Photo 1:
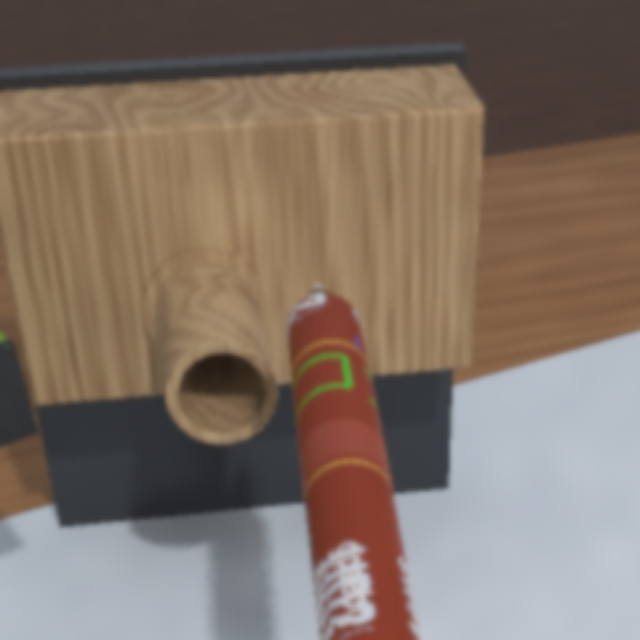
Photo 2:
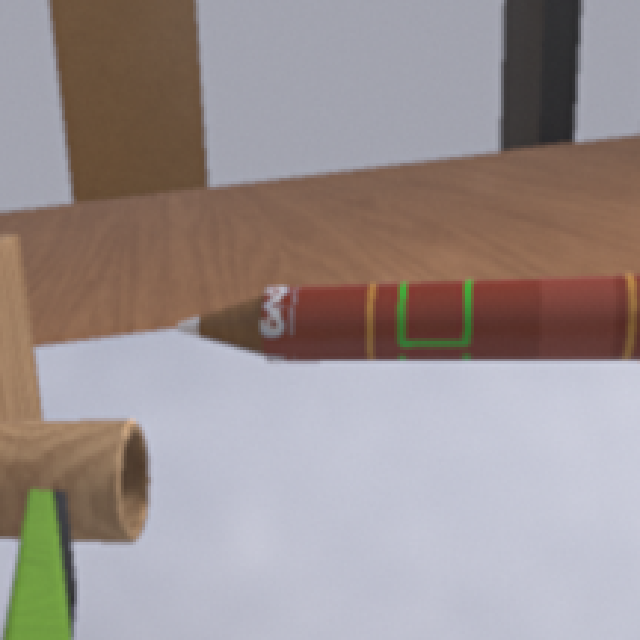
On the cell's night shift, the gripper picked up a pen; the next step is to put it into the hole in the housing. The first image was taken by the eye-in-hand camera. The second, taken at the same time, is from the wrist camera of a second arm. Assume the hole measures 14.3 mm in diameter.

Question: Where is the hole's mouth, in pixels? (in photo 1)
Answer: (222, 395)

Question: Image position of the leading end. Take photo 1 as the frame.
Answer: (317, 287)

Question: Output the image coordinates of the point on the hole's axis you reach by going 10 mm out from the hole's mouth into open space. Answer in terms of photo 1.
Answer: (228, 426)

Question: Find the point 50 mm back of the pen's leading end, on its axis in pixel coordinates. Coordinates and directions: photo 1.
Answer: (343, 464)

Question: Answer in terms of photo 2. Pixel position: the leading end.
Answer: (178, 327)

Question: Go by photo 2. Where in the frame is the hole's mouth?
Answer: (135, 481)

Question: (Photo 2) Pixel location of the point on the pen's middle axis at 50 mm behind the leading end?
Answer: (552, 319)

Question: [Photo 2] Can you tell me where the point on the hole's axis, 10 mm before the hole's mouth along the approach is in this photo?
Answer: (204, 482)

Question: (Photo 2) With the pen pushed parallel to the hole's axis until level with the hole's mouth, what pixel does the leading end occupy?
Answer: (148, 328)

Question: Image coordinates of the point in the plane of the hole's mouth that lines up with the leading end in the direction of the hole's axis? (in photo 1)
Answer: (313, 274)

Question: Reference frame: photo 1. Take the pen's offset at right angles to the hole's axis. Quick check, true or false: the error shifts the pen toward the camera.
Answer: True

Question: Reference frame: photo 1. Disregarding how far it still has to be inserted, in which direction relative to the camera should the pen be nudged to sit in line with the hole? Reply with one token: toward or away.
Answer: away

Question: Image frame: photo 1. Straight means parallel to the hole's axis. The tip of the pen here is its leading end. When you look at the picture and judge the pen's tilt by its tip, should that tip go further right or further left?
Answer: The tip should go further left.

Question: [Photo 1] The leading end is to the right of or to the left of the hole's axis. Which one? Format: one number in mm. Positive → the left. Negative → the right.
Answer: -19

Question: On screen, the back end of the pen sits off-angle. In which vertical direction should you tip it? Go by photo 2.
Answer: Up
